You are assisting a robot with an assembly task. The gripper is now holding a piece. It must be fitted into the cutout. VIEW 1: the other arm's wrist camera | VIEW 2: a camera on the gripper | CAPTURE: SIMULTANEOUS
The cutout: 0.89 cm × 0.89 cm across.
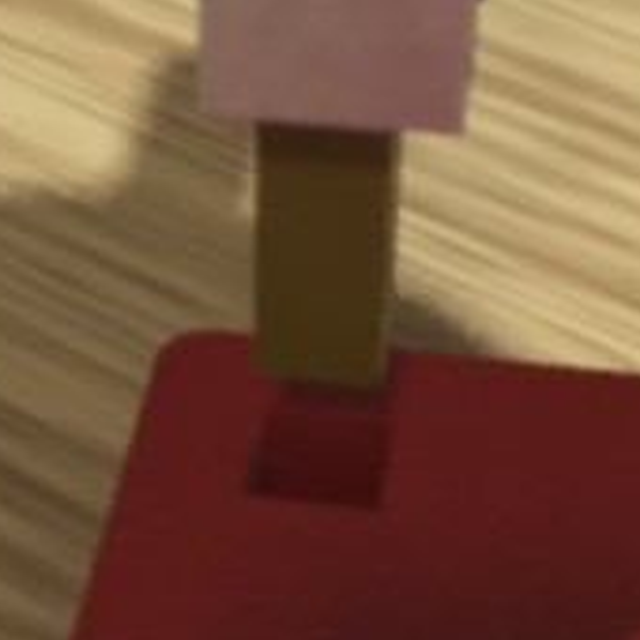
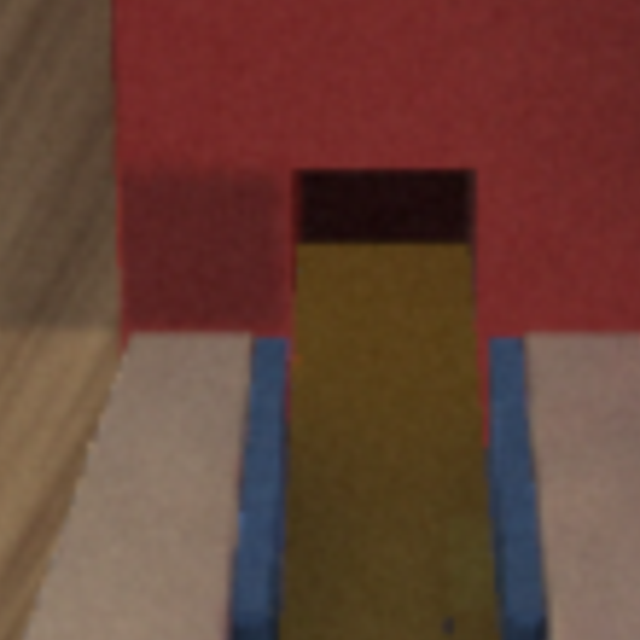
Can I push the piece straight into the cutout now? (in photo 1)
Yes. It's lined up and straight, so slide it straight in.

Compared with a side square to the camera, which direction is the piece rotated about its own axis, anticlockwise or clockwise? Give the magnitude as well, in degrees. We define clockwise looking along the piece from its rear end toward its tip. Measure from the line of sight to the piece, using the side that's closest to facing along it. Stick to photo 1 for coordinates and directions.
6.4 deg clockwise
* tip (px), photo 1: [323, 347]
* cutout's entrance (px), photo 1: [318, 458]
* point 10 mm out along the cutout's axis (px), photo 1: [323, 336]
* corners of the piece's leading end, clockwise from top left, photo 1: [276, 308], [385, 319], [372, 387], [260, 376]
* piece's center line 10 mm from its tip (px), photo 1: [328, 216]
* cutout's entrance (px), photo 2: [384, 257]
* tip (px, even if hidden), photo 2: [383, 322]
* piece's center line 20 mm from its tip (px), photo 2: [385, 491]
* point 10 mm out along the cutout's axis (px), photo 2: [383, 330]
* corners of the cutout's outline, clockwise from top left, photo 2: [291, 169], [477, 169], [475, 343], [292, 343]
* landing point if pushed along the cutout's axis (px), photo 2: [383, 256]
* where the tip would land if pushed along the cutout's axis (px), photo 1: [319, 458]
